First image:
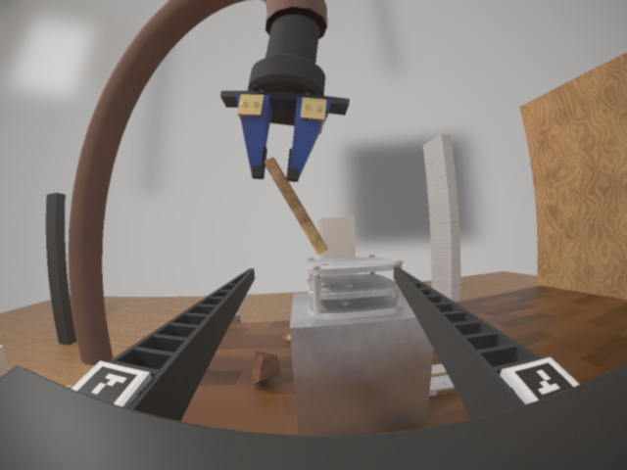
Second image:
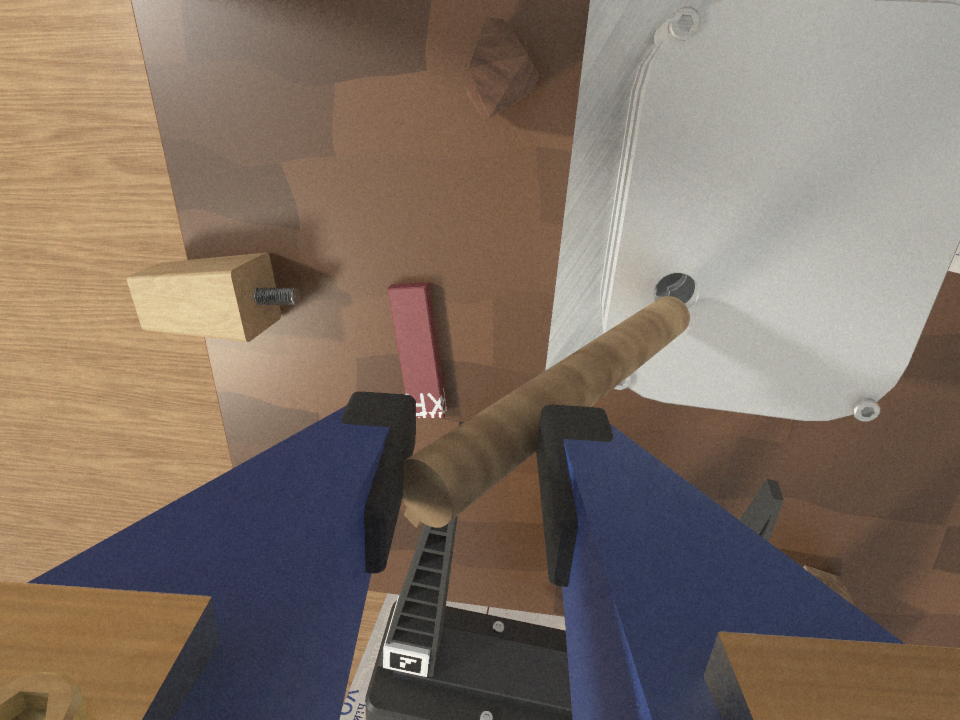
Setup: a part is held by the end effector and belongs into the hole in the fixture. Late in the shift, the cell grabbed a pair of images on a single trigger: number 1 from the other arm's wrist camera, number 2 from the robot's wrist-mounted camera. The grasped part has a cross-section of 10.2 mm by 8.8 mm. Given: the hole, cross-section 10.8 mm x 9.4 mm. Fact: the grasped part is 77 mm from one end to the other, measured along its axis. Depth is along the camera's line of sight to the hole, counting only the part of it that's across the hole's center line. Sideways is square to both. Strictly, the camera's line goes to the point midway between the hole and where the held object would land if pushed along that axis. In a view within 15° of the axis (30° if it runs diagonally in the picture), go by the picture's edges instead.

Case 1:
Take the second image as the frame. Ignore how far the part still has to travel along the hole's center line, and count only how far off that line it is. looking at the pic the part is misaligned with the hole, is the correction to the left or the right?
to the right
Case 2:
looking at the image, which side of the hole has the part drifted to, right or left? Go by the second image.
left
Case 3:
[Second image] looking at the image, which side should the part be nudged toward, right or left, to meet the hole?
right
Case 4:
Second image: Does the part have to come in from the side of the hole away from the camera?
Yes
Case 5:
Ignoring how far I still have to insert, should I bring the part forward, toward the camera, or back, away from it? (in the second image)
I should bring it forward.
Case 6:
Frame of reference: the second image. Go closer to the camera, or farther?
Closer.
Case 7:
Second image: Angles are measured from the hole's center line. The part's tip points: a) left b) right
b
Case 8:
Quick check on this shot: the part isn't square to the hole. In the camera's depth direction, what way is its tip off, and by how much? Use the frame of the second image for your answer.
Away from the camera, 15°
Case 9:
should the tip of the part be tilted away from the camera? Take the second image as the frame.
no
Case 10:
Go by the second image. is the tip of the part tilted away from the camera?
yes
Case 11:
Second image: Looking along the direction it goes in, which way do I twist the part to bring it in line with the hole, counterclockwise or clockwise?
Twist it 21° counterclockwise.
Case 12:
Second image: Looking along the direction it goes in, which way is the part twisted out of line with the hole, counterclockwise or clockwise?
It's twisted 21° clockwise out of line.
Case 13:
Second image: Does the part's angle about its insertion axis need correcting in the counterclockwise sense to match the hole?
Yes.
